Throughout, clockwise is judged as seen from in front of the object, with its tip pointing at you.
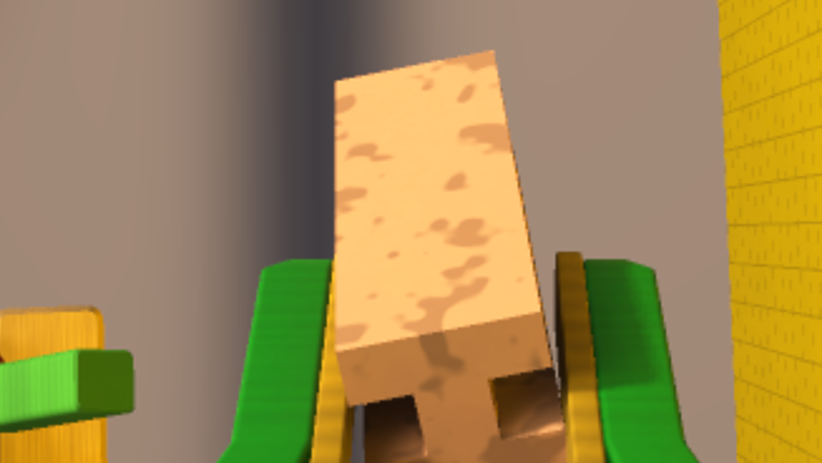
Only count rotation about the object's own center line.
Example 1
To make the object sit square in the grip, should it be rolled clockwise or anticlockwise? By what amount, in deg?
anticlockwise, 11°
